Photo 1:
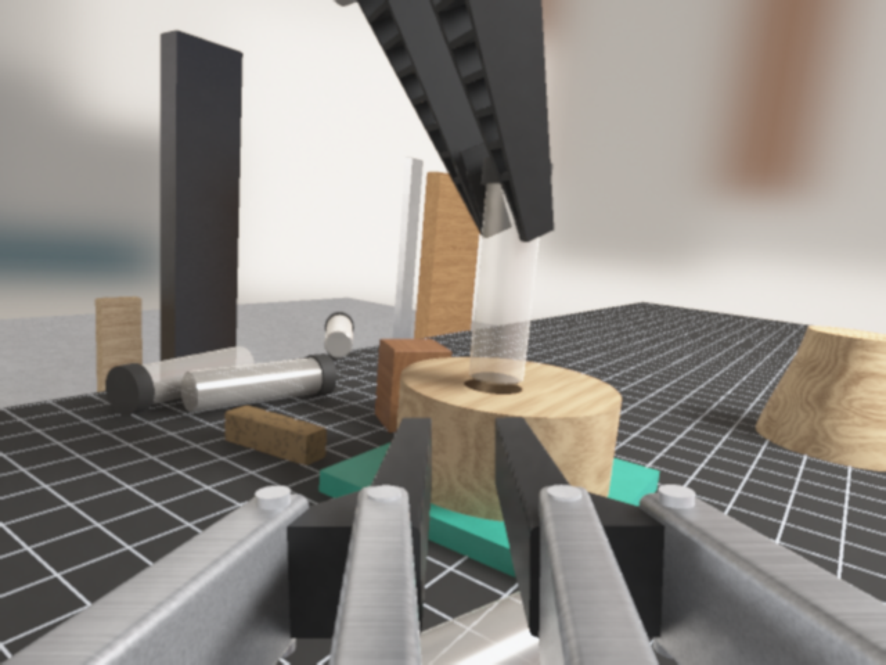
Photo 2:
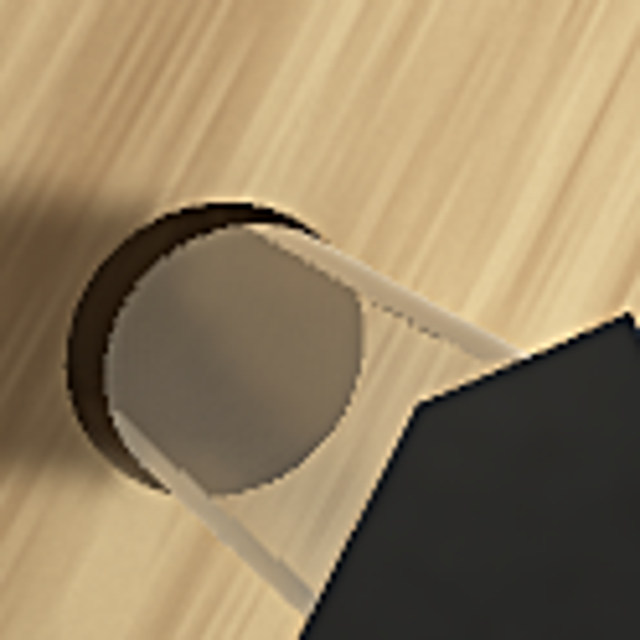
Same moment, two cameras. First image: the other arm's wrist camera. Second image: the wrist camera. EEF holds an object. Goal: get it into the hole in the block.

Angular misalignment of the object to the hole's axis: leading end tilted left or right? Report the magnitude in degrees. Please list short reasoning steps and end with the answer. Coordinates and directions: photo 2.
Leading end at [243, 361]
20 mm back along its center line: [342, 434]
If it were straight, that would be at [341, 434]
The difference has a component of 0.4 px right
At about 13.14 px/mm, that's 0.4 / 13.14 = 0.0 mm
Its back end leans asin(0.0 / 20) = 0° that way
Answer: 0°
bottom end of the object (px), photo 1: [495, 378]
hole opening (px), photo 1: [493, 386]
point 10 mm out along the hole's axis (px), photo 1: [495, 363]
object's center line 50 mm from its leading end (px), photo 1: [507, 261]
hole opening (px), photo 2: [218, 352]
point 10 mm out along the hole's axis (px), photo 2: [263, 386]
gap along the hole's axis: 3.6 mm
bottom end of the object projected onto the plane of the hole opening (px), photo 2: [227, 350]
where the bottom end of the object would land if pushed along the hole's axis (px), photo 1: [494, 386]
